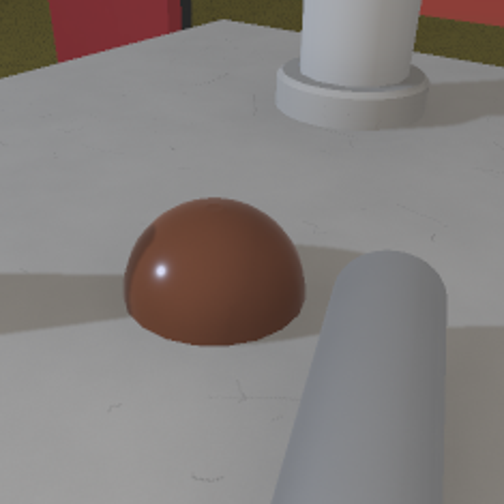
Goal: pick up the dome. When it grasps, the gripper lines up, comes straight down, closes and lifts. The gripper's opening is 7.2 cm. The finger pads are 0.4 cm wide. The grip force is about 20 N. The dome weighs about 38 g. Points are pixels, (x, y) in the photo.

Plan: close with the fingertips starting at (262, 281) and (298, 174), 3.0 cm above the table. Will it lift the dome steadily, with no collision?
No.
